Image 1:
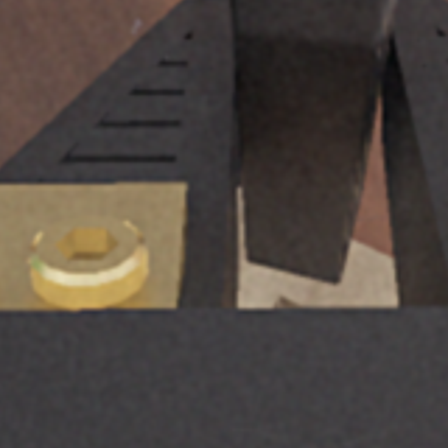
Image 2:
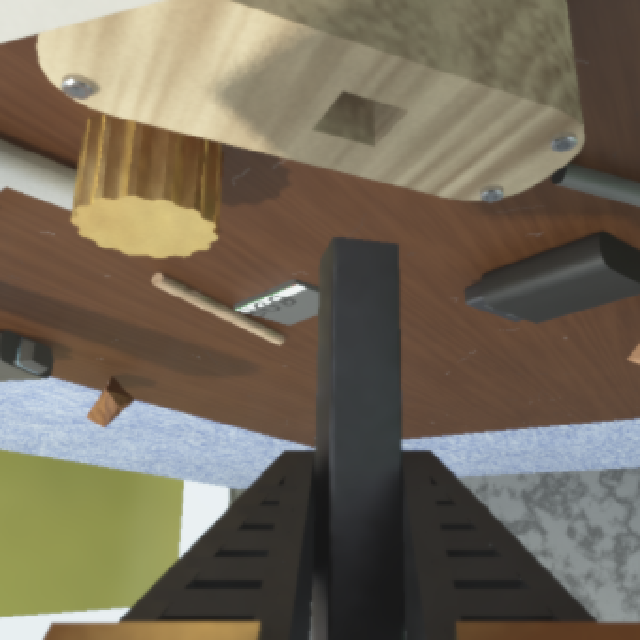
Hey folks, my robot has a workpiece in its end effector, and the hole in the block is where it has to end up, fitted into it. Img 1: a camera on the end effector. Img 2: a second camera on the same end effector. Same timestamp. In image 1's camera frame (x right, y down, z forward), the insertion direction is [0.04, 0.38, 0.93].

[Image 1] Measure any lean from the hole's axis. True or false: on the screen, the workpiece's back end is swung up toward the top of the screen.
True

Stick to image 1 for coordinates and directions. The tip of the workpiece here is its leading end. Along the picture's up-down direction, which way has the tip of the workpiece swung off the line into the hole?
Downward

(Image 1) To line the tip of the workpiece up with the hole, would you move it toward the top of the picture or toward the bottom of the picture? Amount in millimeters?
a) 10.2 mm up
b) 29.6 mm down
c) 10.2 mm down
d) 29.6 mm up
c

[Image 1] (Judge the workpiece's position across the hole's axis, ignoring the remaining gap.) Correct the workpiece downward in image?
Yes

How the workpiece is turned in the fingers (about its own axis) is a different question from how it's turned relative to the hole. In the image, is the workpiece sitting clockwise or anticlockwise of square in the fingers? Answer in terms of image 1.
clockwise

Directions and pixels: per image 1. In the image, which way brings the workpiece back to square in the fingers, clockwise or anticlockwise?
anticlockwise

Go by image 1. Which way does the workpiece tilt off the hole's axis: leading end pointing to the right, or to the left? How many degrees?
left, 1°

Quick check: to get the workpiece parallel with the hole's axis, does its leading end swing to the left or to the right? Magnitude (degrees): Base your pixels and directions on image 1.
right, 1°

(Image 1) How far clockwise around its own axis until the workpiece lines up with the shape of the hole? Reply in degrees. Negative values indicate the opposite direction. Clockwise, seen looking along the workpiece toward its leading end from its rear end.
12

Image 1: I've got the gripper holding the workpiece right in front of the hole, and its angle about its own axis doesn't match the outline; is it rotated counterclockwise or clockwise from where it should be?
It's rotated 12° counterclockwise from where it should be.
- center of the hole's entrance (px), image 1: (301, 357)
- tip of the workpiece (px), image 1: (303, 227)
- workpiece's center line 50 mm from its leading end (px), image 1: (317, 30)
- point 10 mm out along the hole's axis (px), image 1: (302, 340)
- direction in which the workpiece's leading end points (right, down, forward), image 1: [0.02, 0.40, 0.92]
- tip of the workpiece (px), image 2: (358, 252)
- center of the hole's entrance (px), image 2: (359, 120)
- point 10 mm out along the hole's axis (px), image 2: (360, 181)
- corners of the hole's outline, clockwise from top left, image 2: (342, 90), (408, 110), (374, 146), (312, 129)
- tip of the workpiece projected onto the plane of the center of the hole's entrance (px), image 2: (357, 157)
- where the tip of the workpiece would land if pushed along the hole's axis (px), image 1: (302, 264)
